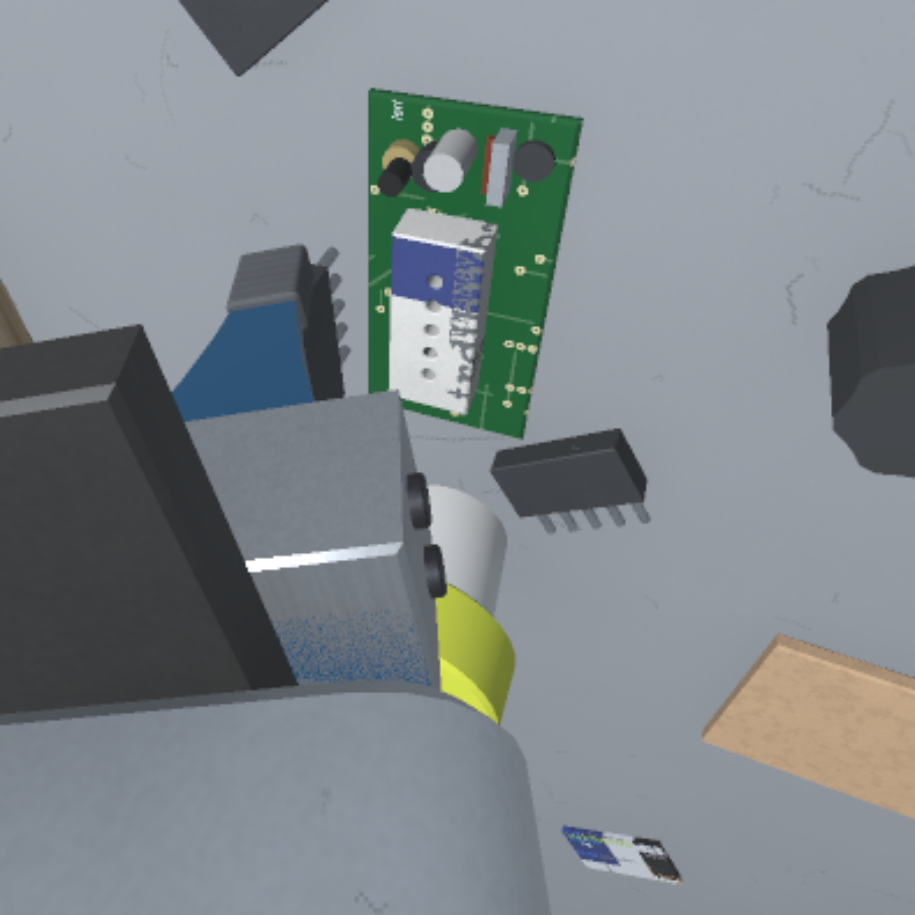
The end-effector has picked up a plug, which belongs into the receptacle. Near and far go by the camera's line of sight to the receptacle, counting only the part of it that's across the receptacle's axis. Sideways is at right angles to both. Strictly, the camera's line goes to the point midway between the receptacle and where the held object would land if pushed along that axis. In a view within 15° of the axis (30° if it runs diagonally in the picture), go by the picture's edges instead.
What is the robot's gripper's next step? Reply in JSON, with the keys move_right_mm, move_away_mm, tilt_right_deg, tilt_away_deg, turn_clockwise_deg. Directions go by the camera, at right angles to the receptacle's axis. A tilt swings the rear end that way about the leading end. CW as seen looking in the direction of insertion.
{"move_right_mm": 16.0, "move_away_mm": -0.3, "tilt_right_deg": 1, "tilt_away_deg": -3, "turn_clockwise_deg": 4}
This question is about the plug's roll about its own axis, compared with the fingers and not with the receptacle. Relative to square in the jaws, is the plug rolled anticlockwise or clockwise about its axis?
clockwise
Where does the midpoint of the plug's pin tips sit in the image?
(339, 303)
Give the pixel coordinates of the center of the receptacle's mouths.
(431, 331)
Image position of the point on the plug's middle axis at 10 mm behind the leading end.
(314, 339)
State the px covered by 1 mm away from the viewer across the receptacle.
4.4
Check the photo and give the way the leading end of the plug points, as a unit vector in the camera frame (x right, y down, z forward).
[0.40, -0.66, 0.64]
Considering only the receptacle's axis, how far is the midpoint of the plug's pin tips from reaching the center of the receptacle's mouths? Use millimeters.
5.3 mm
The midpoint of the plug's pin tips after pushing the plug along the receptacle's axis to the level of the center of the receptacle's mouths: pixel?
(351, 285)
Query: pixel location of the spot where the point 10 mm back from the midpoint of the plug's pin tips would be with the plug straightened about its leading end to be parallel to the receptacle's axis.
(316, 338)
